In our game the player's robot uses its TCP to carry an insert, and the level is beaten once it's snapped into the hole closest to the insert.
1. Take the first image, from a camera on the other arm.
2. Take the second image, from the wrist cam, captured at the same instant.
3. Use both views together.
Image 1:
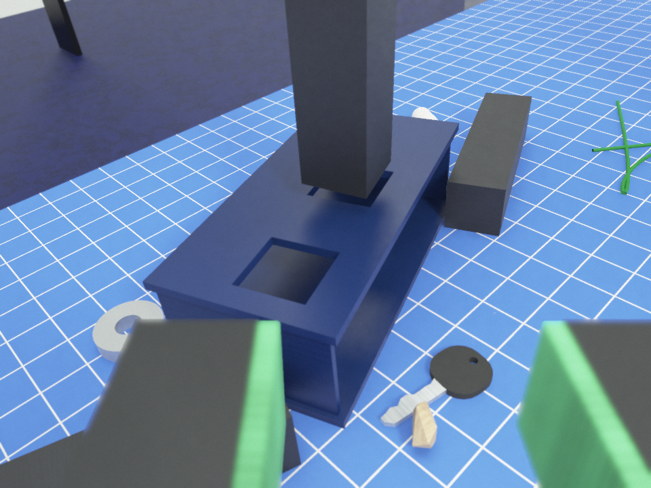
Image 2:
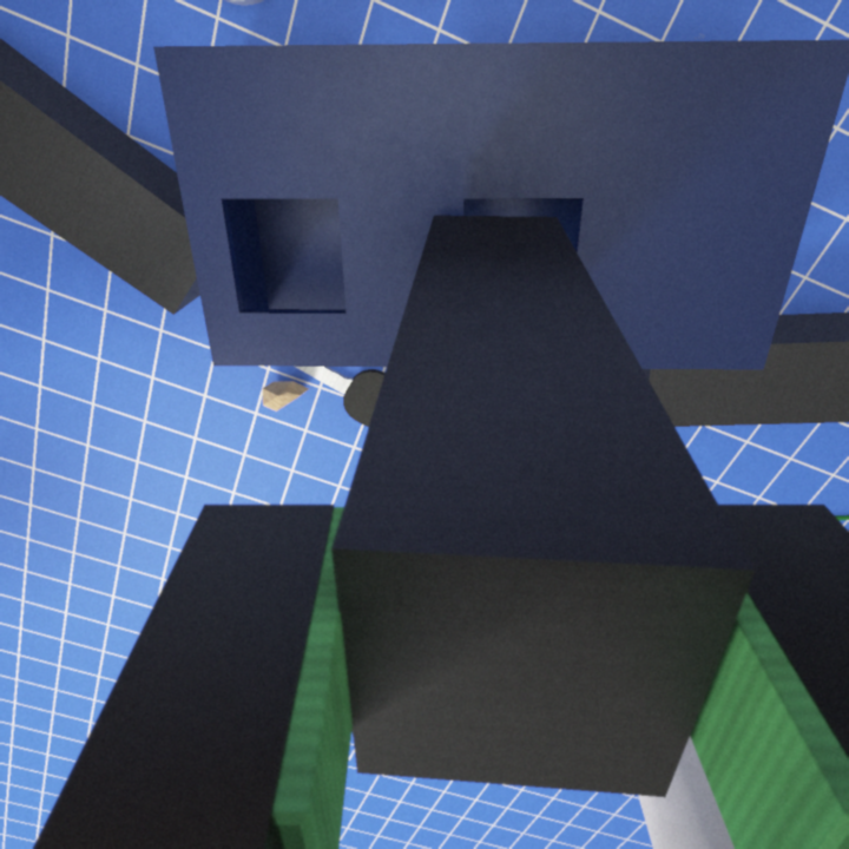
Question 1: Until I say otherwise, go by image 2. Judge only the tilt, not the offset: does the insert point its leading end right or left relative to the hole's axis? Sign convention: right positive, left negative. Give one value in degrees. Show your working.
Leading end at (491, 276)
50 mm back along its center line: (496, 348)
If it were straight, that would be at (508, 335)
The difference has a component of 11.2 px left
At about 4.88 px/mm, that's 11.2 / 4.88 = 2.3 mm
Its rear end leans asin(2.3 / 50) = 3° that way, so its leading end points right
Answer: 3
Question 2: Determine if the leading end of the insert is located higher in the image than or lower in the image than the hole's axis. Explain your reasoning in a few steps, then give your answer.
Leading end at (491, 276), hole at (519, 259)
Gap along the axis ≈ 12.0 mm
Pushed straight in, it lands at (488, 266)
Its miss has a component of 7.9 px down in the image
Scale that way ≈ 3.41 px/mm
Offset = 7.9 / 3.41 = 2.3 mm
Answer: lower
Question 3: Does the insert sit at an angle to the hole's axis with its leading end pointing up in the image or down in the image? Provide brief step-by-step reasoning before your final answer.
Leading end at (491, 276)
50 mm back along its center line: (496, 348)
If it were straight, that would be at (508, 335)
The difference has a component of 12.4 px down in the image
At about 4.63 px/mm, that's 12.4 / 4.63 = 2.7 mm
Its rear end leans asin(2.7 / 50) = 3° that way, so its leading end points up in the image
Answer: up
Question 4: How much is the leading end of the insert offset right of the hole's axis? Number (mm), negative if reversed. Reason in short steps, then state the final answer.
Leading end at (491, 276), hole at (519, 259)
Gap along the axis ≈ 12.0 mm
Pushed straight in, it lands at (488, 266)
Its miss has a component of 30.3 px left
Scale that way ≈ 3.37 px/mm
Offset = 30.3 / 3.37 = 9.0 mm
Answer: -9.0
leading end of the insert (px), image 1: (347, 172)
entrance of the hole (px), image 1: (351, 183)
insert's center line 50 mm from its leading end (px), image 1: (344, 73)
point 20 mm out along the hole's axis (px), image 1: (349, 148)
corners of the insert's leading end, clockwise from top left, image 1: (330, 148), (390, 161), (366, 198), (301, 183)
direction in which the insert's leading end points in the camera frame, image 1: [0.05, 0.74, 0.67]
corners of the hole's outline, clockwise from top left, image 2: (463, 198), (583, 198), (570, 314), (460, 314)
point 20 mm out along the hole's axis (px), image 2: (527, 275)
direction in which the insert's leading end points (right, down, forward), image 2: [0.08, -0.51, 0.85]
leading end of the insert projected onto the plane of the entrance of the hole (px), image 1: (348, 193)
